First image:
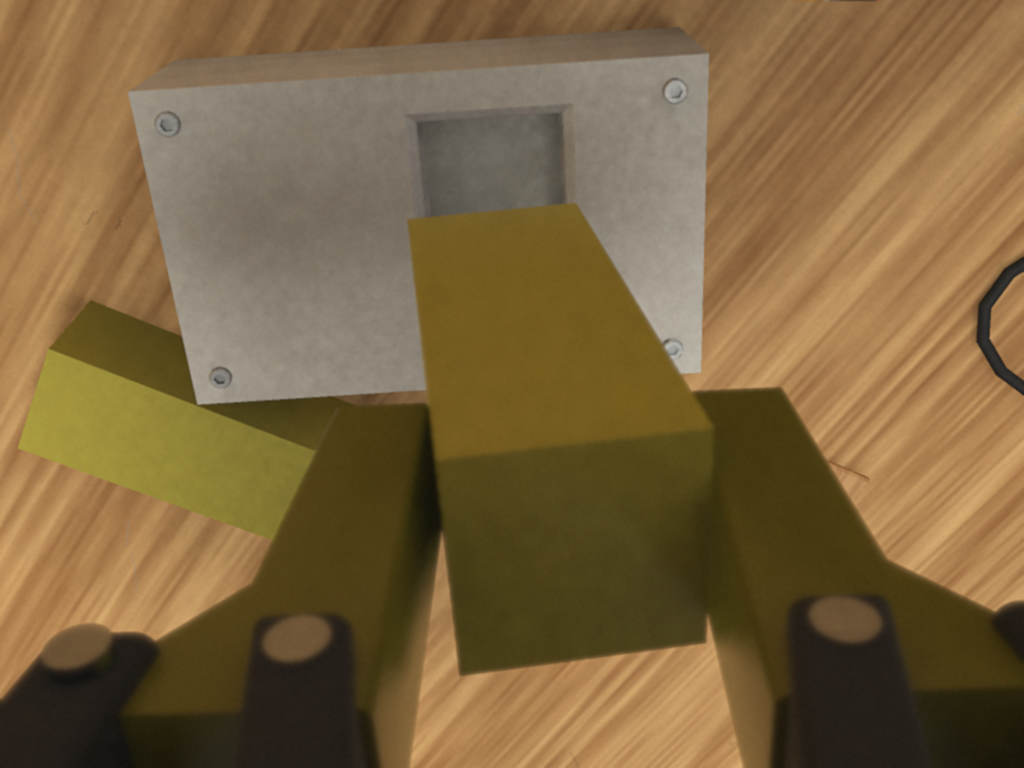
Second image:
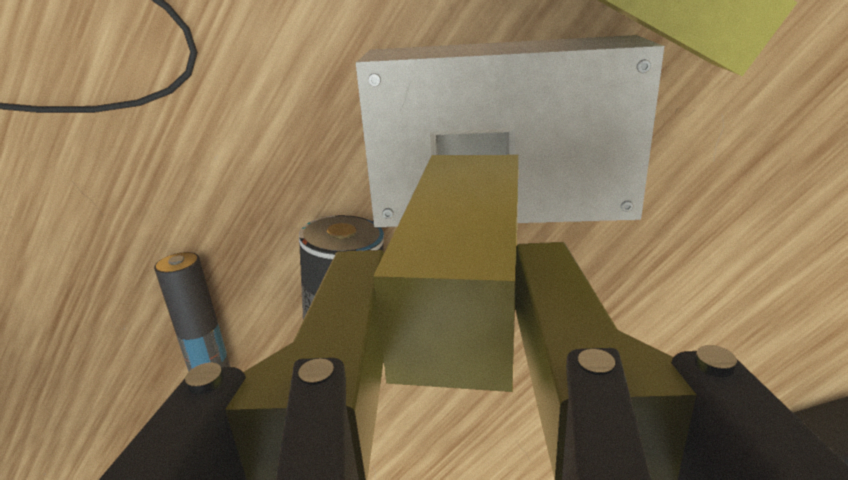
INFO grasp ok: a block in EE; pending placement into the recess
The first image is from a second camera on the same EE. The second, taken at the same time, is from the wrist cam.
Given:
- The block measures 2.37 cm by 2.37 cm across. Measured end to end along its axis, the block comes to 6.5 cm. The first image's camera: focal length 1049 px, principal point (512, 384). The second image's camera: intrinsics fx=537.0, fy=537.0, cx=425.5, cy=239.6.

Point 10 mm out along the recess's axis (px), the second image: (473, 180)
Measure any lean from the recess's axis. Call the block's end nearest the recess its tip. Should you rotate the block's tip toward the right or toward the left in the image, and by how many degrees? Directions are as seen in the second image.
Toward the left, 6°
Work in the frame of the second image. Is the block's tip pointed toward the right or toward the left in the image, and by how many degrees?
Toward the right, 6°
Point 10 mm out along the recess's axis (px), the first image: (494, 209)
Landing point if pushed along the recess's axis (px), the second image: (473, 157)
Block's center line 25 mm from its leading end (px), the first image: (520, 364)
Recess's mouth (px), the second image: (473, 170)
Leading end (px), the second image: (475, 195)
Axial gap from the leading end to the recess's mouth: 33.6 mm
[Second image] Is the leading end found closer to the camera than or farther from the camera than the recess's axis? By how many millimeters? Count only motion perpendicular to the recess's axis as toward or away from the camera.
4.5 mm closer
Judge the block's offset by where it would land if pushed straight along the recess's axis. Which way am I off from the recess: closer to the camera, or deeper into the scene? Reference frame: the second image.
Closer to the camera.
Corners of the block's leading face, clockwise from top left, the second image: (431, 155), (518, 154), (517, 233), (435, 232)
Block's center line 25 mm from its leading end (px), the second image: (466, 234)
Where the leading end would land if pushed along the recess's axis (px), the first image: (495, 217)
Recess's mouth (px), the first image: (494, 191)
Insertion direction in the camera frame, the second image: [0.06, -0.46, 0.89]
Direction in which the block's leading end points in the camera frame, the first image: [-0.13, -0.45, 0.89]
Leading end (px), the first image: (497, 289)
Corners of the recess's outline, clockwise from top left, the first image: (415, 124), (563, 115), (568, 254), (429, 263)
